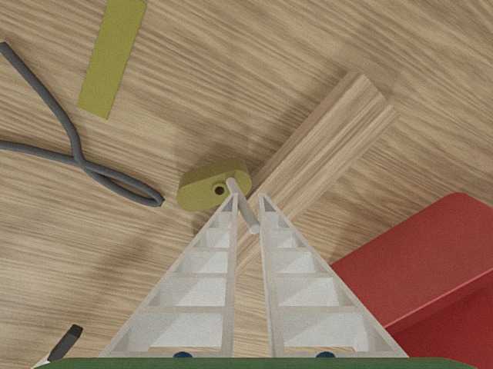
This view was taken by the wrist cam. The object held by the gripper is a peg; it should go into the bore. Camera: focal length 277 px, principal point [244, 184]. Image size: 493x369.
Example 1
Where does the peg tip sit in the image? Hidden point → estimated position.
[230, 181]
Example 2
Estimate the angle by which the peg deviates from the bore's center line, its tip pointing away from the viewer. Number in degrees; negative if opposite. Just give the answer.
-1
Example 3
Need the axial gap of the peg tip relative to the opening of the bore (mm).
0.6
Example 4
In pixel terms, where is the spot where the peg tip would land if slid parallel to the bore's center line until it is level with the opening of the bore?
[230, 181]
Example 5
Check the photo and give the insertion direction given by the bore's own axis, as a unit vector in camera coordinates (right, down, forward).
[-0.12, -0.43, 0.89]
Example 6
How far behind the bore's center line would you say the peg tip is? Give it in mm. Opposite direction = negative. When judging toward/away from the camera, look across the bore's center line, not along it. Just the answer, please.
-6.6
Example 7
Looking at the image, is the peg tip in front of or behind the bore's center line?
in front
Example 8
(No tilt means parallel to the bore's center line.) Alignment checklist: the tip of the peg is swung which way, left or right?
left
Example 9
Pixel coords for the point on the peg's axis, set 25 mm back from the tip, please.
[238, 197]
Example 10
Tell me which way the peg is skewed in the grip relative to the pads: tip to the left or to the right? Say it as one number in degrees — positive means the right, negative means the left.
-15
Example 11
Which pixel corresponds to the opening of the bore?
[219, 190]
